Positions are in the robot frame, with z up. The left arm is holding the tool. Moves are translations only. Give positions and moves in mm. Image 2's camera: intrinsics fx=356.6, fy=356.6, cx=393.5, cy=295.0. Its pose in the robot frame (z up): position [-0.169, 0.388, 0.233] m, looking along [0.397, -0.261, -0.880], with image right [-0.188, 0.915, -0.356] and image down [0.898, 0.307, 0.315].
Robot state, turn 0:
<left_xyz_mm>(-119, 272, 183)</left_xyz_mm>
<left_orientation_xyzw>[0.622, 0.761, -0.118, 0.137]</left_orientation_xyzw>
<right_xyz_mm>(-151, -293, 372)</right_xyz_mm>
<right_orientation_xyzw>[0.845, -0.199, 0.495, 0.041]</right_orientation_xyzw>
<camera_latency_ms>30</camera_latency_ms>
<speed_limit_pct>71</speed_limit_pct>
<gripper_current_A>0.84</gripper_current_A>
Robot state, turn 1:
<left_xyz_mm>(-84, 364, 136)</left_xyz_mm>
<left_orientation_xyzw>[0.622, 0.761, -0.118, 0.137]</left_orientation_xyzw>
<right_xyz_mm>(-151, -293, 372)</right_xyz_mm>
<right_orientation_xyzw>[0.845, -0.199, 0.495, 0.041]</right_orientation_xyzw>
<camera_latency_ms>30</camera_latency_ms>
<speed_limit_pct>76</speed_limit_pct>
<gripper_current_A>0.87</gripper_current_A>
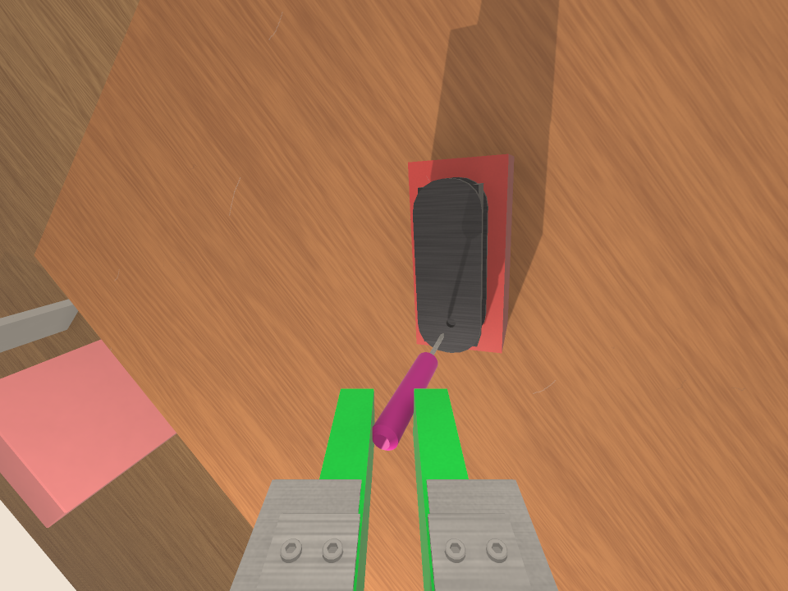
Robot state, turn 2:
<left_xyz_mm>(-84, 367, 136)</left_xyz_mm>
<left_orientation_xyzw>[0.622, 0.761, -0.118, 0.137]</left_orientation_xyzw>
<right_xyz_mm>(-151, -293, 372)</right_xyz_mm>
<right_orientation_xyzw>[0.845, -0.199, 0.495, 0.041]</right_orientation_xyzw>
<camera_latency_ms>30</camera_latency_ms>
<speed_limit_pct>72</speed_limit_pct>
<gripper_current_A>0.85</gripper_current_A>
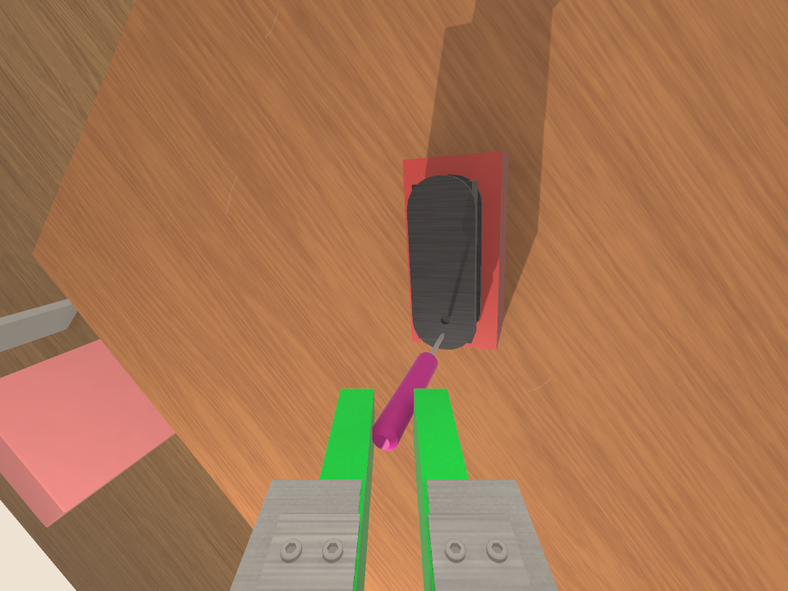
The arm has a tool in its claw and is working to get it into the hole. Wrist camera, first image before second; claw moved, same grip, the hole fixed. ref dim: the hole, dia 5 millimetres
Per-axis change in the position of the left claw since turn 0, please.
(35, 95, -47)
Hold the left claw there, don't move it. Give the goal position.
(-84, 367, 136)
